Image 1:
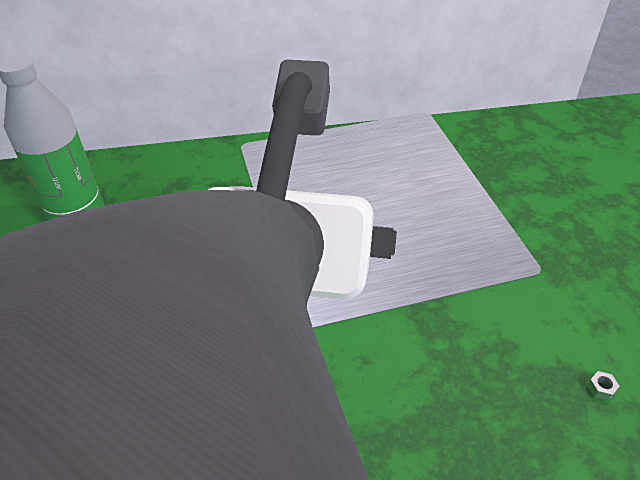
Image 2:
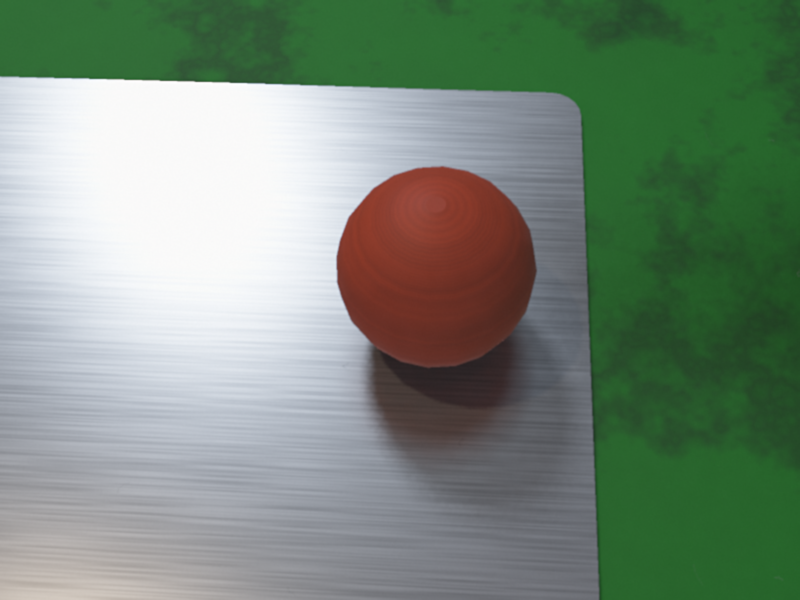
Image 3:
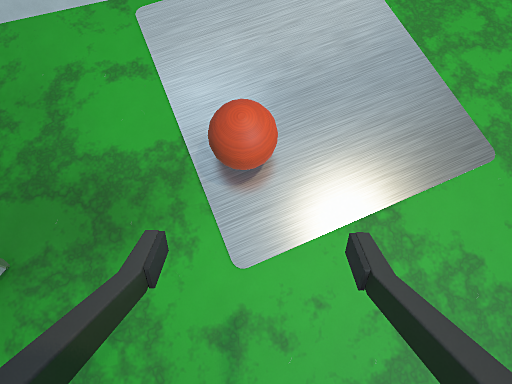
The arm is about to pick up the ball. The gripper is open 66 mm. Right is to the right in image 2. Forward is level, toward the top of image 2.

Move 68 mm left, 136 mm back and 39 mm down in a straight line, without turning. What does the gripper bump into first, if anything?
Nothing
